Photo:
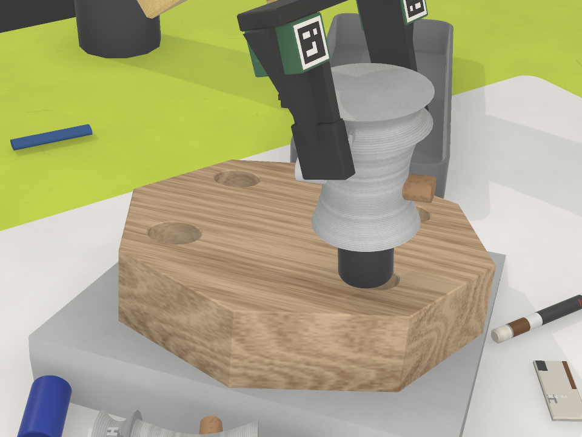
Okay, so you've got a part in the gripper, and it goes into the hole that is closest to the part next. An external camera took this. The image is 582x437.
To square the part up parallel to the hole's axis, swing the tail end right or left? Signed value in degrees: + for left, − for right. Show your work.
Tip at (365, 272)
50 mm back along its center line: (365, 172)
If it were straight, that would be at (379, 164)
The difference has a component of 12.7 px left
At about 2.47 px/mm, that's 12.7 / 2.47 = 5.1 mm
Its tail end leans asin(5.1 / 50) = 6° that way, so its tip points right
=> -6
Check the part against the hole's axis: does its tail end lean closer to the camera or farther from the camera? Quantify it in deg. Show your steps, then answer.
If it were straight, the part would be seen about 63° from end-on
It's seen about 53° from end-on
Its tail end leans 63 - 53 = 10° closer to the camera, so its tip points farther from the camera
=> 10° closer
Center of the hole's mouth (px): (370, 275)
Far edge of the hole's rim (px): (372, 263)
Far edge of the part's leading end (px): (367, 257)
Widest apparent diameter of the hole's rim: 57 px
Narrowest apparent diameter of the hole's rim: 26 px
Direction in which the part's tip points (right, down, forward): [0.05, 0.84, 0.54]
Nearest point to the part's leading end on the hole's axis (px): (371, 270)
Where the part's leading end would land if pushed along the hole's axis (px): (365, 277)
